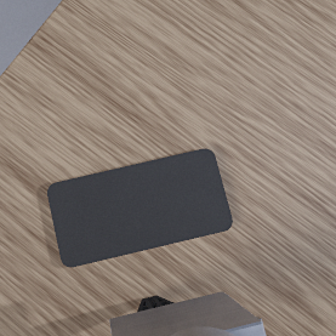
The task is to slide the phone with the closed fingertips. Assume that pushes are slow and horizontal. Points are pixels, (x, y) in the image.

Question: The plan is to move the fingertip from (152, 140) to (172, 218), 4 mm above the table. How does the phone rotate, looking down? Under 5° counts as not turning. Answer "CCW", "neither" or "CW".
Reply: CW
